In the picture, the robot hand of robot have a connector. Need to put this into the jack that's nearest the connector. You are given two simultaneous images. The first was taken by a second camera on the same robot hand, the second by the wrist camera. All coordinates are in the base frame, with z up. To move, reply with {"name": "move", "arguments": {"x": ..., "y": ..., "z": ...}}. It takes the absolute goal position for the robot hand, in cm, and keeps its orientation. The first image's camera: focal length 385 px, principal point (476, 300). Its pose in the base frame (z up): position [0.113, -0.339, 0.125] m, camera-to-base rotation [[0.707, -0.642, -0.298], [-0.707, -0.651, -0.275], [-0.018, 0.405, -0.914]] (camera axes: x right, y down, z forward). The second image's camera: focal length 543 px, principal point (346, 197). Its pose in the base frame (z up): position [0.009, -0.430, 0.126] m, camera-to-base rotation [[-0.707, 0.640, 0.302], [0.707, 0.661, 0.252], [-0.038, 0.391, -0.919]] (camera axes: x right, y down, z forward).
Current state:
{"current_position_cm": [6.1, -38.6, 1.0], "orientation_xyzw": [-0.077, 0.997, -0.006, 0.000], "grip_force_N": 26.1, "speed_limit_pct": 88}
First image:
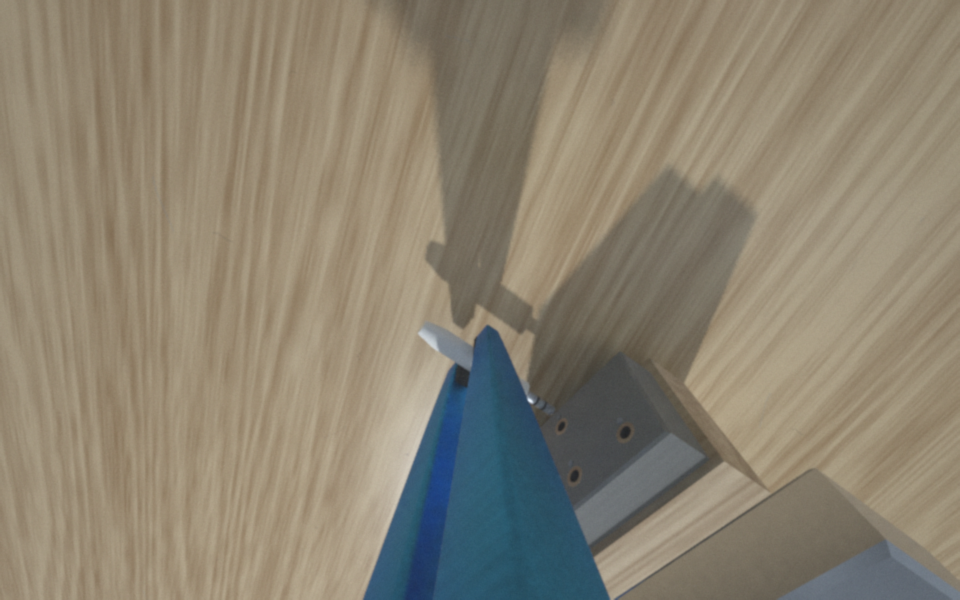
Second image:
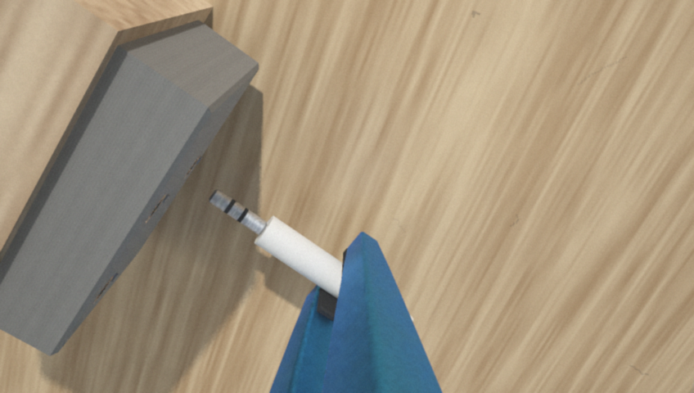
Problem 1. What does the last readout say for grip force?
26.1 N
